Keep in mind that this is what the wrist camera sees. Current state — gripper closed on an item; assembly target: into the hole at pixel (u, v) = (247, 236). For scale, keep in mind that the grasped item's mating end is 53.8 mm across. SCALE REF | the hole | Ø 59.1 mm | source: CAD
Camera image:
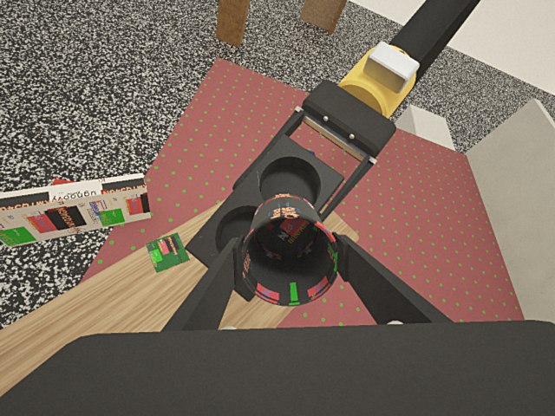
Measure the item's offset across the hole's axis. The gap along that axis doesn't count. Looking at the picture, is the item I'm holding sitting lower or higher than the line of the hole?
higher
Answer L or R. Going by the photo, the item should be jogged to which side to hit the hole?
L
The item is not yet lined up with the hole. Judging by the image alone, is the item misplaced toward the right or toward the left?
Toward the right
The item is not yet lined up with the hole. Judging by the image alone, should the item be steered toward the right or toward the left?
Toward the left
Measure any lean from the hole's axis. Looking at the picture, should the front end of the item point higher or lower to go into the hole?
lower
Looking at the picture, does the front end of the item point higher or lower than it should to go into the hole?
higher
